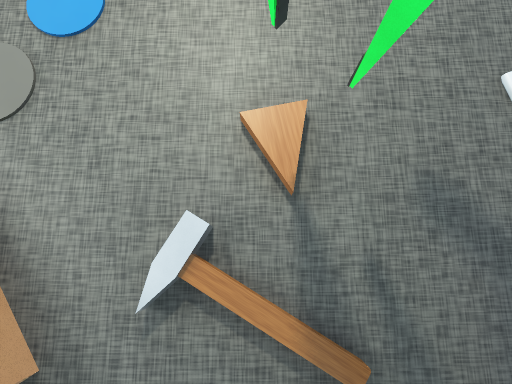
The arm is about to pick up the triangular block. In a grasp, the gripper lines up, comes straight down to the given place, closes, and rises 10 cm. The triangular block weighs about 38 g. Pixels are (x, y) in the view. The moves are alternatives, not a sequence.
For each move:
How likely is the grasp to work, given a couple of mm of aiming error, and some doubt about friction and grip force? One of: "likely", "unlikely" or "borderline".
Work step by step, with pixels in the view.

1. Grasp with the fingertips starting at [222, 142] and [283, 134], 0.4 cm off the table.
Way in: a finger hits the triangular block at [285, 124].
Answer: unlikely

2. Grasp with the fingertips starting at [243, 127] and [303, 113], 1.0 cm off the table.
Way in: a finger hits the triangular block at [304, 104].
Answer: unlikely
